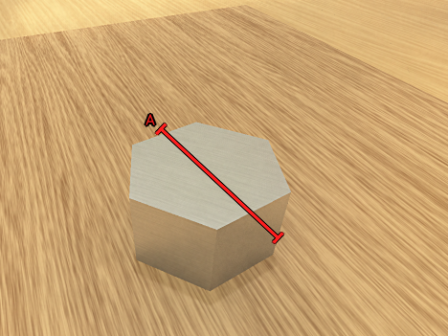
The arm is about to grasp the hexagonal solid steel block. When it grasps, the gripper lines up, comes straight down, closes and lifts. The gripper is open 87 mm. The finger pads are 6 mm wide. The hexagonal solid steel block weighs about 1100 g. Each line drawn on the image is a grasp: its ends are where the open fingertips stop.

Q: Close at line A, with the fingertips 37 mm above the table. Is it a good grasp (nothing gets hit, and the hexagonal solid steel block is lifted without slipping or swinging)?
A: Yes.
